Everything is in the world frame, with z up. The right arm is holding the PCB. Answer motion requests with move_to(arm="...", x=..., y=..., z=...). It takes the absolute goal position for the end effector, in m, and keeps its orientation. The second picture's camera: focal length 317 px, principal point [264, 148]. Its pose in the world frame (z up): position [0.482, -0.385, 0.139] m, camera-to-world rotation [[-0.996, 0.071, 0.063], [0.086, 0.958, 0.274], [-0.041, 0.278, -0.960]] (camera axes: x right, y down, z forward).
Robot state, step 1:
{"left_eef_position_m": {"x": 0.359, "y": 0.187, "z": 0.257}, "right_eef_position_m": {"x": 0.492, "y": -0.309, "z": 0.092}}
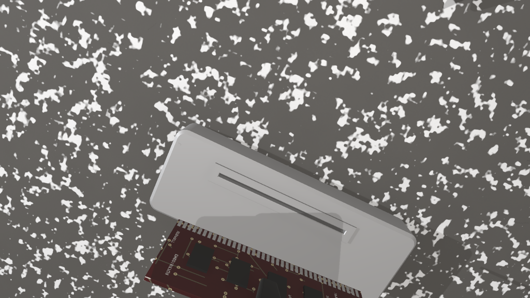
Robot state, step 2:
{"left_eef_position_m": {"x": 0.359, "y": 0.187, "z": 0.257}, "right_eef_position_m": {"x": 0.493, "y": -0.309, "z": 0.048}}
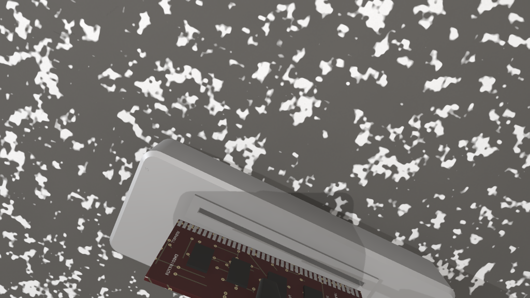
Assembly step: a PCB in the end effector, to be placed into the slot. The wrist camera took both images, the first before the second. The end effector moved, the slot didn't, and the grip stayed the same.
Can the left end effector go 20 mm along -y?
move_to(arm="left", x=0.359, y=0.167, z=0.257)

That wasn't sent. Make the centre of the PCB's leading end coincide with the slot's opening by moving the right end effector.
move_to(arm="right", x=0.488, y=-0.306, z=0.038)
